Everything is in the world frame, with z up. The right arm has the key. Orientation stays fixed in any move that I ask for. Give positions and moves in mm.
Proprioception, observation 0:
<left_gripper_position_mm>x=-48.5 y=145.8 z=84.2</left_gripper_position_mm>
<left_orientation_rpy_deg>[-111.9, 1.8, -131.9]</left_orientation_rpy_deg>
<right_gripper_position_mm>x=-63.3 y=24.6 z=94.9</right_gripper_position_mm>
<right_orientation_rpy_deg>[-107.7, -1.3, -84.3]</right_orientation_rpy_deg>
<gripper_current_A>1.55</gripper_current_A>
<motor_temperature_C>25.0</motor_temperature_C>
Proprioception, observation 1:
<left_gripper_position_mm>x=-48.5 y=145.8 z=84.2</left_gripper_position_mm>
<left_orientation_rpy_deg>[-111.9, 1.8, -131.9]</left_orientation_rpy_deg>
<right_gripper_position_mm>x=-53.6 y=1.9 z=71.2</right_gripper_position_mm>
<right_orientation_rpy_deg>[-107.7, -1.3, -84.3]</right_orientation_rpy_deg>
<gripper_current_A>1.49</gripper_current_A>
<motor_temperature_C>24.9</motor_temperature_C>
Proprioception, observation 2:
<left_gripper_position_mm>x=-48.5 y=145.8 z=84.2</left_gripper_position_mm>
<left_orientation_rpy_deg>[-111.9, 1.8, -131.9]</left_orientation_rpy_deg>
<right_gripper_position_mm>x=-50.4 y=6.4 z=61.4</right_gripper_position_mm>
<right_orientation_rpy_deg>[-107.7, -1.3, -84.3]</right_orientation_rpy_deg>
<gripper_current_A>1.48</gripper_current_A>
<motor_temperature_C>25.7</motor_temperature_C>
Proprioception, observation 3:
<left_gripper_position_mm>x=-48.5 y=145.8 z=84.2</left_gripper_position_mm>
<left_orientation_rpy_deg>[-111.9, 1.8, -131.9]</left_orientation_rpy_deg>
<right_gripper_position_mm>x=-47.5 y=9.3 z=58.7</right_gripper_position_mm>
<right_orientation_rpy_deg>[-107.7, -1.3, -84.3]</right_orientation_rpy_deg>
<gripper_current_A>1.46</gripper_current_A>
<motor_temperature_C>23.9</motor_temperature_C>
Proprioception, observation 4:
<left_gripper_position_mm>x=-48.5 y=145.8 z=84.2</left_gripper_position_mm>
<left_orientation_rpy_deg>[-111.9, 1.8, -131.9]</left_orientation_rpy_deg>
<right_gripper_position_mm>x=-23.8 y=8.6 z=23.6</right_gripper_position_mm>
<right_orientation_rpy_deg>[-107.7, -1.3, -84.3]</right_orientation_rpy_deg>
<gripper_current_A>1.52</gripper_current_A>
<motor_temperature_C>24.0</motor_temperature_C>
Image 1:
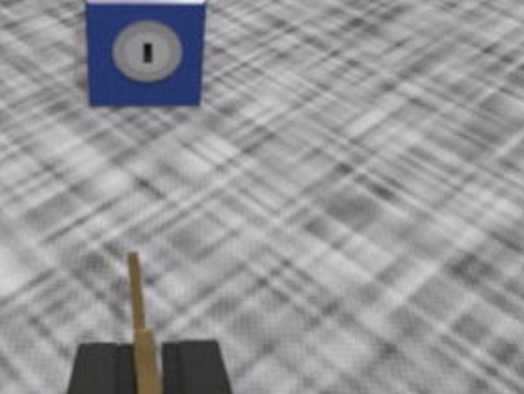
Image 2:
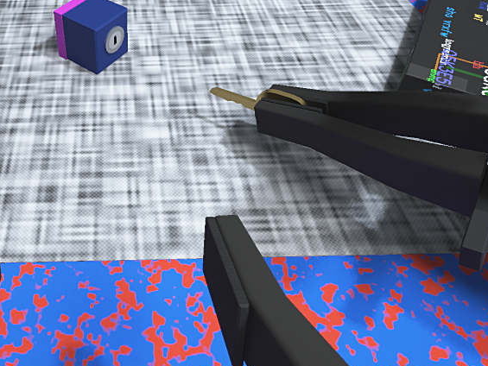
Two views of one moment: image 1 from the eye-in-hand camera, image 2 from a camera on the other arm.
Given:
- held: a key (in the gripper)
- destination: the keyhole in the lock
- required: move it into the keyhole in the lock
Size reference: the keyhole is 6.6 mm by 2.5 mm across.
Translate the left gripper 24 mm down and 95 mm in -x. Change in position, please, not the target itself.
x=-95.0 y=0.0 z=-24.0
